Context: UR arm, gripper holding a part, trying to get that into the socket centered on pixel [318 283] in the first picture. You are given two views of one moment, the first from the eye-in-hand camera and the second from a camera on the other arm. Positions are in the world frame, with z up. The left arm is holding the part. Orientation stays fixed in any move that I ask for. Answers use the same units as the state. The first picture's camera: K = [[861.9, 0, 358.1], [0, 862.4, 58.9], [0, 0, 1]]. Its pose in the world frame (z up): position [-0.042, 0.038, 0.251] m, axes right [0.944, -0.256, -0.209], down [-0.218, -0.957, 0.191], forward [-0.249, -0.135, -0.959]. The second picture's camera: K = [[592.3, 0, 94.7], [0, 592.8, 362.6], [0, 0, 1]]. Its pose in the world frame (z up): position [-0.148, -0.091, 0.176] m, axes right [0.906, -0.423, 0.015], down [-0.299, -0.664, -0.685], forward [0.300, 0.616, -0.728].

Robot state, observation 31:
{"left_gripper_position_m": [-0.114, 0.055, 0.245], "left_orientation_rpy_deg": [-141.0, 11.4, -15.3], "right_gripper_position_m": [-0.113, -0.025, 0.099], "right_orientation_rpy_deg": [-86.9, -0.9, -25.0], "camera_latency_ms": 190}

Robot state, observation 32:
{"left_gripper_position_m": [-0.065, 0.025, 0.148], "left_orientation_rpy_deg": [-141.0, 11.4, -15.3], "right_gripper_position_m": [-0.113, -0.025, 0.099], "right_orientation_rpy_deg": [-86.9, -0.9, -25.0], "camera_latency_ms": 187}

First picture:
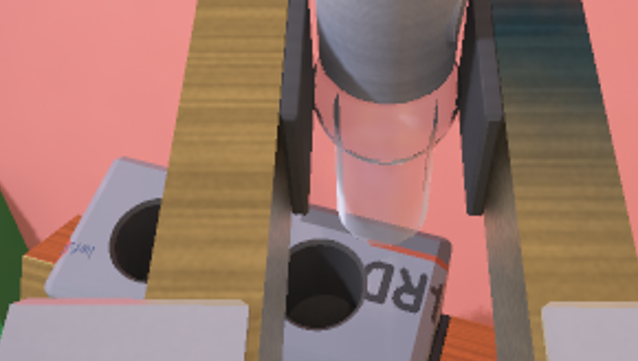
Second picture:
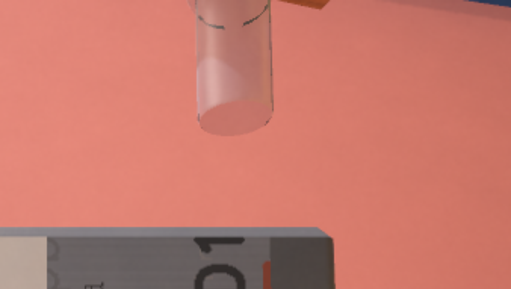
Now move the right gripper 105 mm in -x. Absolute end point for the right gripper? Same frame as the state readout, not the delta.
[-0.218, -0.025, 0.099]
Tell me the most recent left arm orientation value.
[-141.0, 11.4, -15.3]
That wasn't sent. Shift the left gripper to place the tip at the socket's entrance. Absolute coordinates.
[-0.084, 0.009, 0.135]
